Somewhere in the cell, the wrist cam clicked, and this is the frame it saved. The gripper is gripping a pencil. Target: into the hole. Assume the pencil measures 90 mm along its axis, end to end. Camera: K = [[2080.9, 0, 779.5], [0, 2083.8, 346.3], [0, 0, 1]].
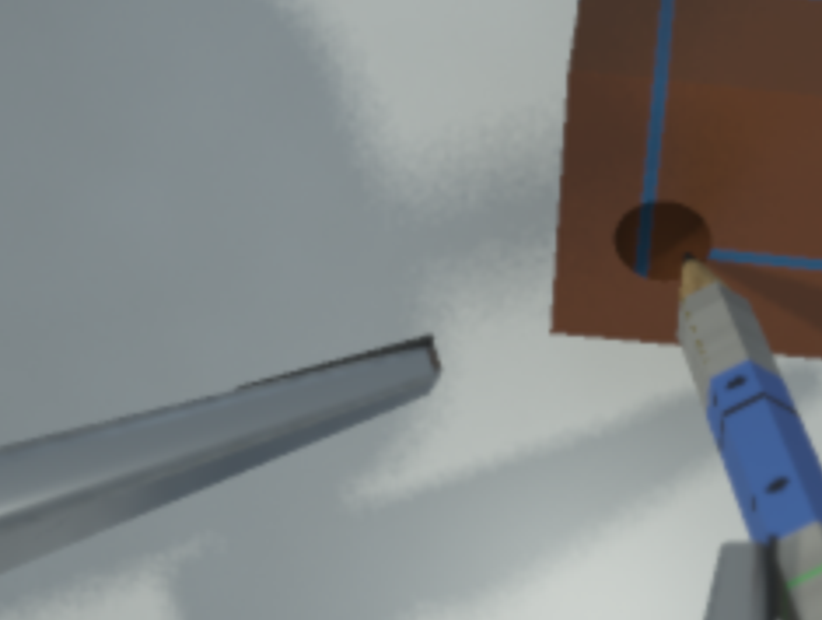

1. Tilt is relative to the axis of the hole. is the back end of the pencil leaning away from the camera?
no
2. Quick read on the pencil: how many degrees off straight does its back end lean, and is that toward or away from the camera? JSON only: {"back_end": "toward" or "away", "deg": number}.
{"back_end": "toward", "deg": 13.1}
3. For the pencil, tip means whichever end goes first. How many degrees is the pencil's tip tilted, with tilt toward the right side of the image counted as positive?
-10.1°
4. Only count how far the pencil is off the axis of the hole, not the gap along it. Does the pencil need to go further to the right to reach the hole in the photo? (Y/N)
N
